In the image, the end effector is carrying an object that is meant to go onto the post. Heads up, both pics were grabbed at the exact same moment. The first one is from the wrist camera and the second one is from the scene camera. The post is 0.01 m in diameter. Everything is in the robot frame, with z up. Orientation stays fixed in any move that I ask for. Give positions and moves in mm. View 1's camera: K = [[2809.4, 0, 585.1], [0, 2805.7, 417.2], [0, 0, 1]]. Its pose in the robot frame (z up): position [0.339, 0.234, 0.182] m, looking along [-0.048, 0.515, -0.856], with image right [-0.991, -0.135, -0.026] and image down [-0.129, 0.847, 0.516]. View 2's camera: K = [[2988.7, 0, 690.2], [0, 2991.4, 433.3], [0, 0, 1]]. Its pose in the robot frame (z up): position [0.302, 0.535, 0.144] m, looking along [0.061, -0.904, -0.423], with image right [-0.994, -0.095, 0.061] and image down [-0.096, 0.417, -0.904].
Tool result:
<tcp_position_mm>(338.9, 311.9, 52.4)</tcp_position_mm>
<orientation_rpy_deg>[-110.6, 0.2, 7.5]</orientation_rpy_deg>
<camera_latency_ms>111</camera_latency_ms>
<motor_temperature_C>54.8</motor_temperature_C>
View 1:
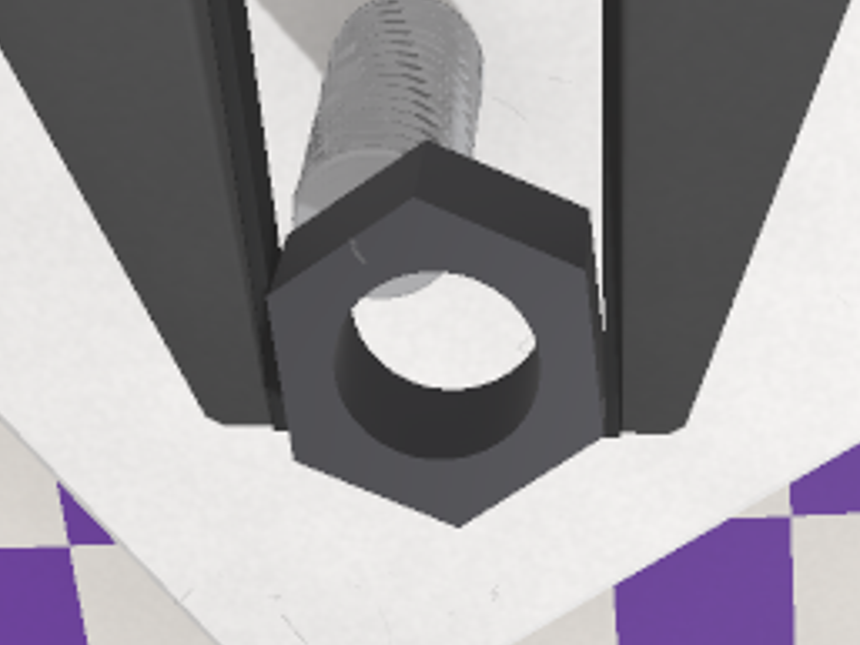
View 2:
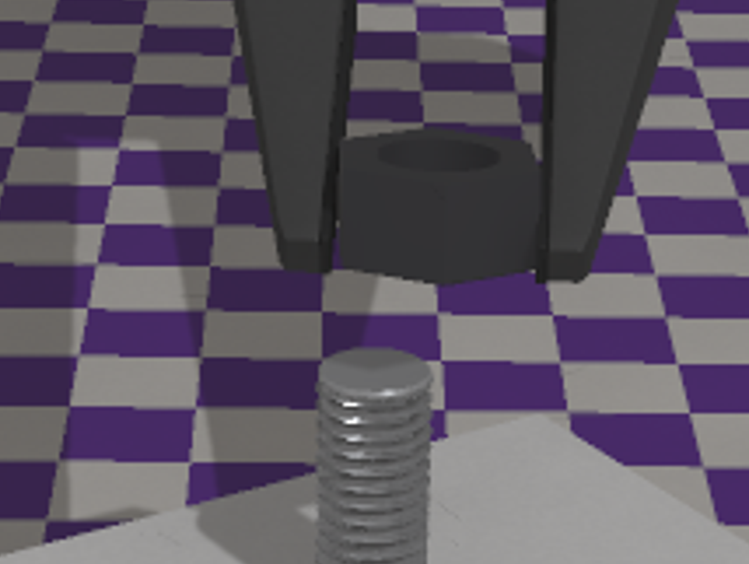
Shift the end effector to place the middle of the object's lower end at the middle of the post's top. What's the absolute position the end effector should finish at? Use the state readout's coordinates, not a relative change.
(343.6, 313.5, 42.1)
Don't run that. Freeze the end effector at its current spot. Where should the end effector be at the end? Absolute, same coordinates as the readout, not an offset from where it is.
(338.9, 311.9, 52.4)
